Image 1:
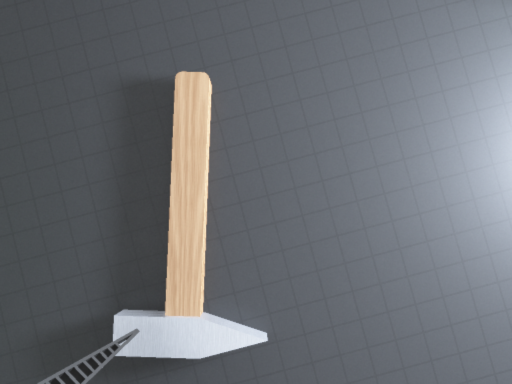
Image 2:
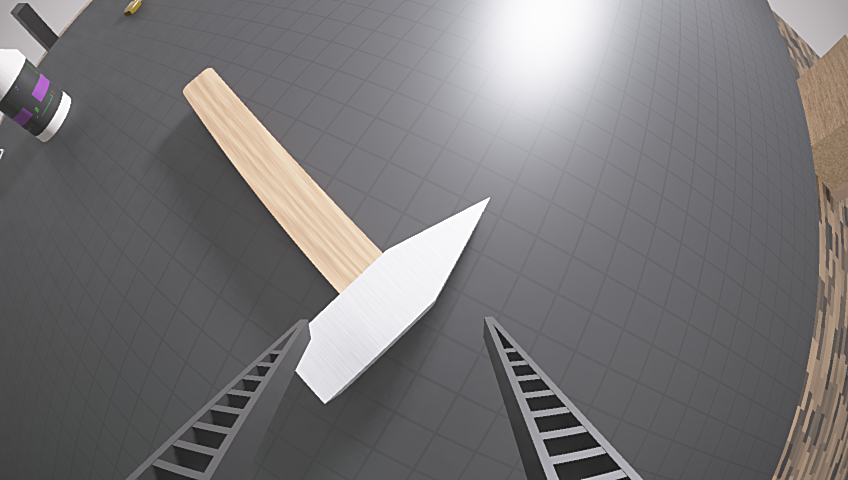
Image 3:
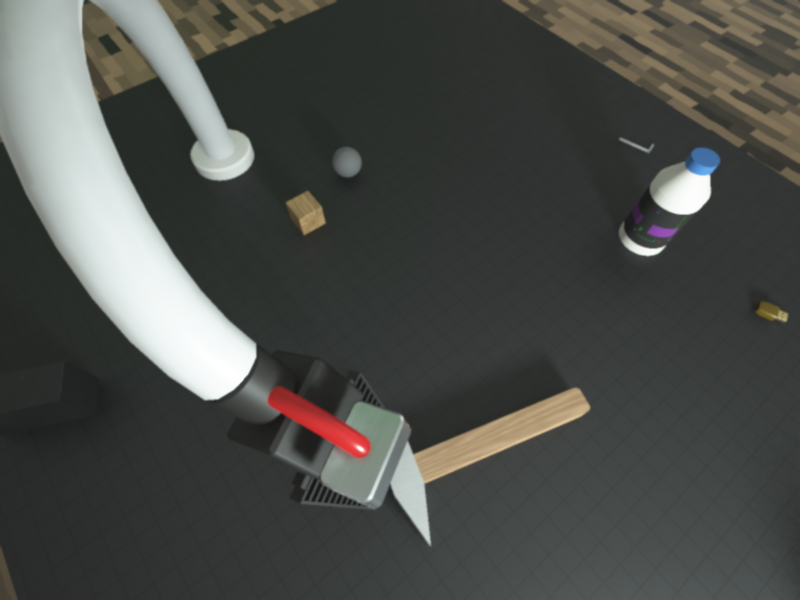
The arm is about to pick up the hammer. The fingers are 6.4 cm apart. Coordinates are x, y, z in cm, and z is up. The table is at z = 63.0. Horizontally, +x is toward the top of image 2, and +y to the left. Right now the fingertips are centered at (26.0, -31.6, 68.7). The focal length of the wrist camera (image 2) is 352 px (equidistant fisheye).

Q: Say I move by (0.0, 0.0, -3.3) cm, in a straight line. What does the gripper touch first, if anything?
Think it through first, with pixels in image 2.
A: Path of the gripper's tip: (395, 330) to (400, 331)
Height above the table: 5.7 cm to 2.4 cm
After 2.4 cm, a finger hits the hammer at (323, 338).
Answer: The hammer
